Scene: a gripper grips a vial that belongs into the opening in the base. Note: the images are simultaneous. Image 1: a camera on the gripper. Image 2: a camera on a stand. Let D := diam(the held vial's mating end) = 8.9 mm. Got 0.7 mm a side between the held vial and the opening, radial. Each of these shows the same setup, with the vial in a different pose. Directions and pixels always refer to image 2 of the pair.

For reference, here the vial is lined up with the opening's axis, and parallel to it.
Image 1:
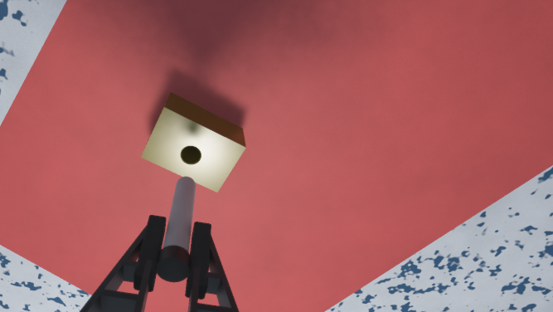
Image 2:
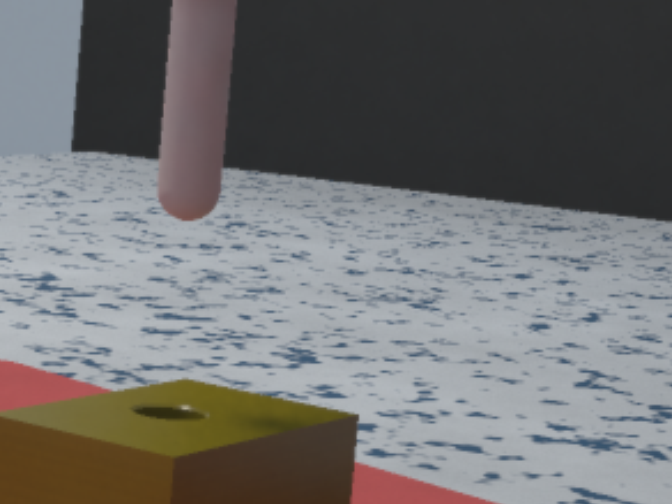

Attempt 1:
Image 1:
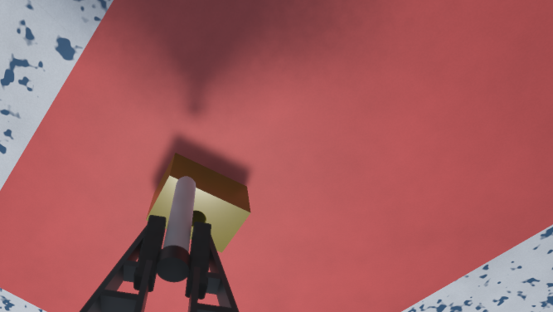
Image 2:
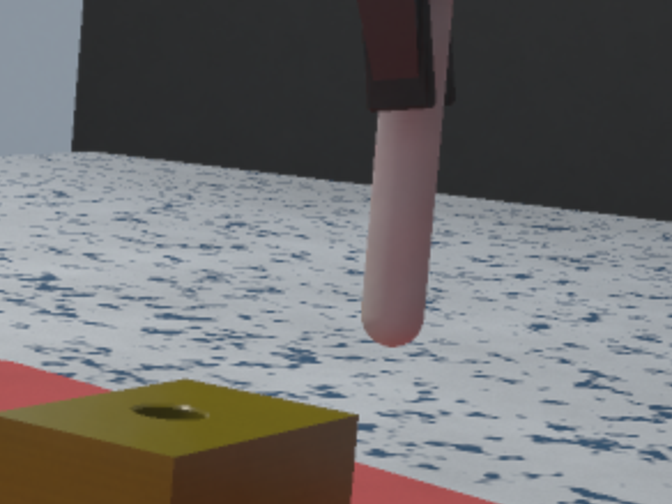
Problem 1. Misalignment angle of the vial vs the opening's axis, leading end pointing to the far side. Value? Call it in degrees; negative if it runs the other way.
0

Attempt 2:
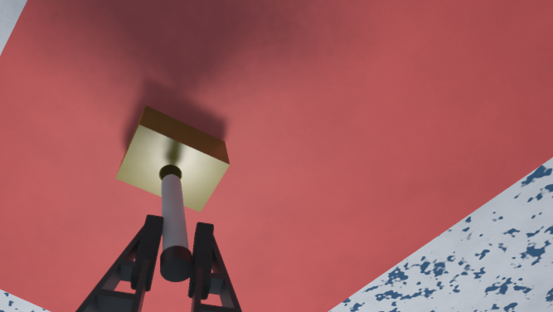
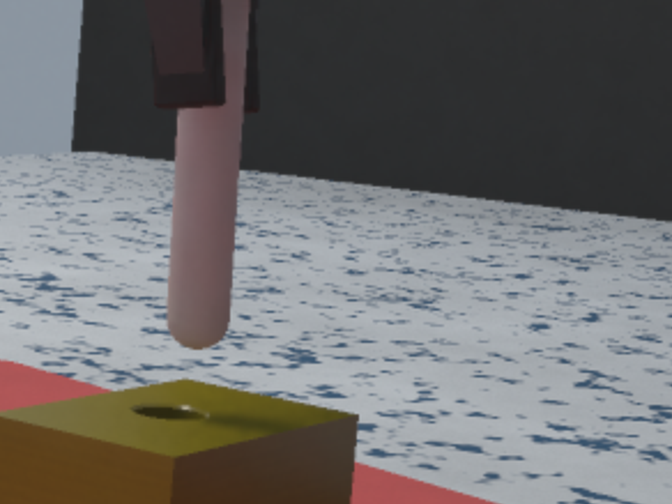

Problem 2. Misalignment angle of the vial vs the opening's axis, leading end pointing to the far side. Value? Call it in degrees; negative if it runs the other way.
+4

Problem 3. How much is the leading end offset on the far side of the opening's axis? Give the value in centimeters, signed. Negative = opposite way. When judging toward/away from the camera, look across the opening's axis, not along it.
-0.12
